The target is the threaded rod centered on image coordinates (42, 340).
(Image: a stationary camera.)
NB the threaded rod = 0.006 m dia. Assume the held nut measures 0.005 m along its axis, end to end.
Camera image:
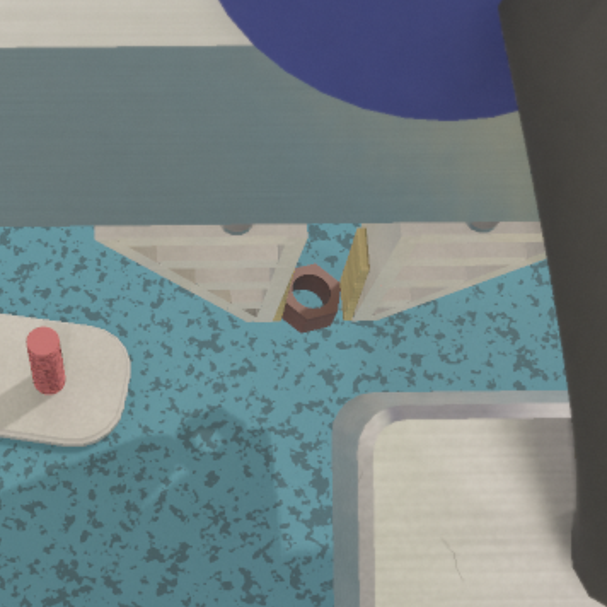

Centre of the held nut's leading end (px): [304, 306]
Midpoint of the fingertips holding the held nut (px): [310, 301]
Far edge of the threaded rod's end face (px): [42, 326]
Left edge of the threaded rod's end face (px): [25, 341]
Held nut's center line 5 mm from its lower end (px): [311, 291]
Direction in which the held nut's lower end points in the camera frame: [-0.14, 0.54, 0.83]
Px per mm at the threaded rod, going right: 5.8
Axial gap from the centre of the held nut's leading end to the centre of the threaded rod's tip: 7 mm
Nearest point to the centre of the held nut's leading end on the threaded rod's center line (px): [39, 320]
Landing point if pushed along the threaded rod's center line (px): [302, 327]

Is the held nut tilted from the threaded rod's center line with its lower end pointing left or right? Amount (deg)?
Left, 11 deg

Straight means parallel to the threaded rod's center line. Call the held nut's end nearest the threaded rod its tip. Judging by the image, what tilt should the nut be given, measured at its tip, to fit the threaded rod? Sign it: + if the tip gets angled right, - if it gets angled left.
11°
